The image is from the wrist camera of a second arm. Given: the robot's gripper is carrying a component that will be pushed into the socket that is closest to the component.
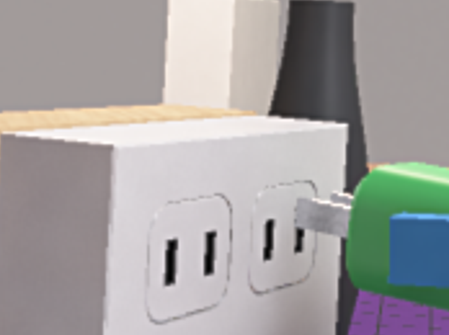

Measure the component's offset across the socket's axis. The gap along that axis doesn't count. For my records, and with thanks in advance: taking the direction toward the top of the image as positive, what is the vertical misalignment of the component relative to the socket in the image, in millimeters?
+6.5 mm
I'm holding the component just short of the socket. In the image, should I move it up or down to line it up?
down
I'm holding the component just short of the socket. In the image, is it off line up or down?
up
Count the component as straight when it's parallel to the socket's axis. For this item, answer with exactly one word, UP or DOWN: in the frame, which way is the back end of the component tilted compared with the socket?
DOWN
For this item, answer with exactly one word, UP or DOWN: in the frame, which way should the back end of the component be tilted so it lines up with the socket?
UP
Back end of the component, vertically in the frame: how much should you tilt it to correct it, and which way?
4°, up
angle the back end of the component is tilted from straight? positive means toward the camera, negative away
+5°
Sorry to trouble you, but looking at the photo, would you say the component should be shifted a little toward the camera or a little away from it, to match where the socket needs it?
toward
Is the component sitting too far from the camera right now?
Yes
